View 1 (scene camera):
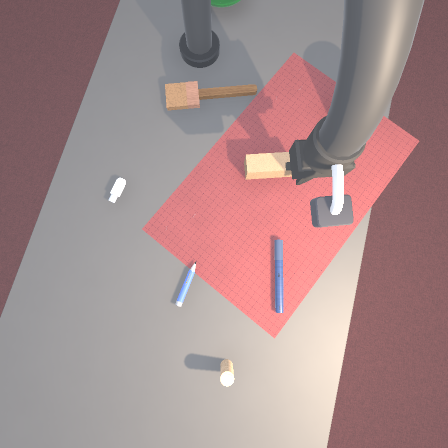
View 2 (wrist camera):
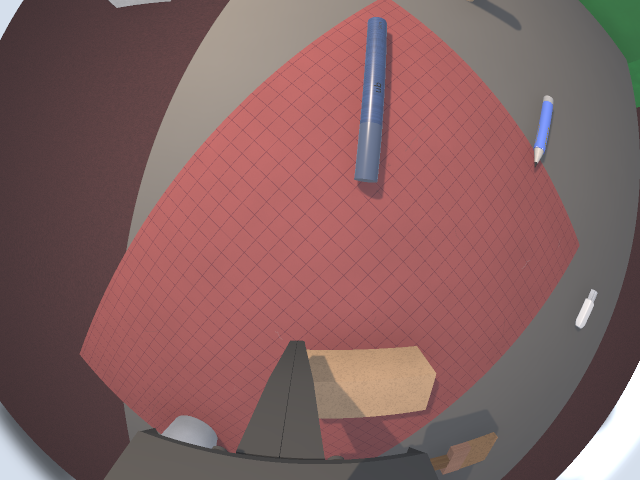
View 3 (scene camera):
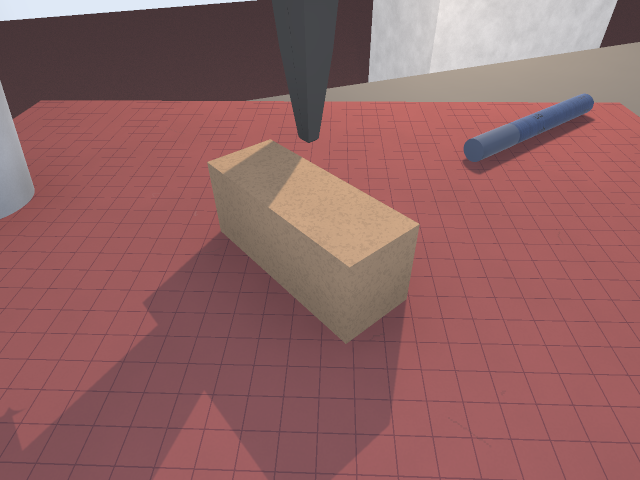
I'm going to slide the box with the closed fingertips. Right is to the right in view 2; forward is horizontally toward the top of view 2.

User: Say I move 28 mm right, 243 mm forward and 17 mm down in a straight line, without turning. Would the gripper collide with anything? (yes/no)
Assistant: no
